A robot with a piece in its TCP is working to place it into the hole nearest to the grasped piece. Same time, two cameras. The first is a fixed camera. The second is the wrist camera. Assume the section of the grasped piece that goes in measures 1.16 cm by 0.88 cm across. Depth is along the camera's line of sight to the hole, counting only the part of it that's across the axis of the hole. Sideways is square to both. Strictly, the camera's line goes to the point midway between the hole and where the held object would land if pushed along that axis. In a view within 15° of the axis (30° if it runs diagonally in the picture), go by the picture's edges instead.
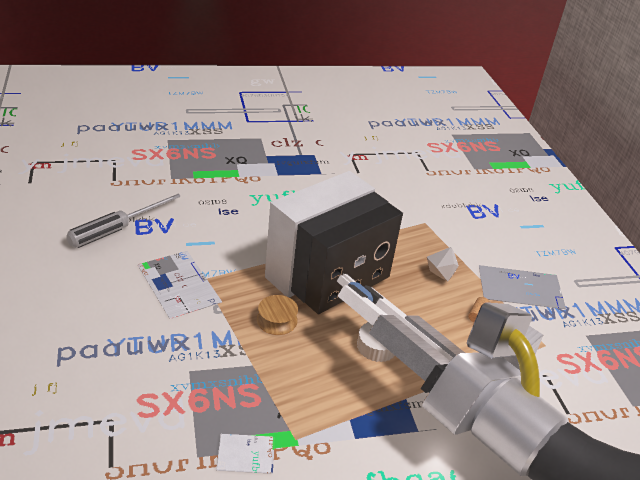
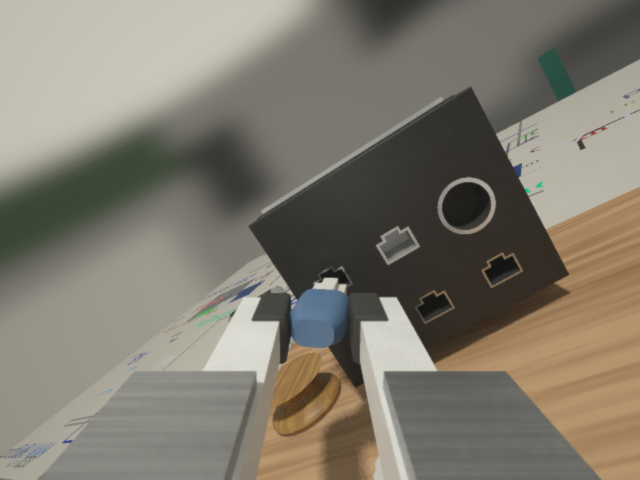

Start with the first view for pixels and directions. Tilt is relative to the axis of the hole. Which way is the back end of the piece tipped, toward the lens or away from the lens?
Toward the lens
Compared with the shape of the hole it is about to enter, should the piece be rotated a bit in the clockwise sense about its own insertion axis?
No
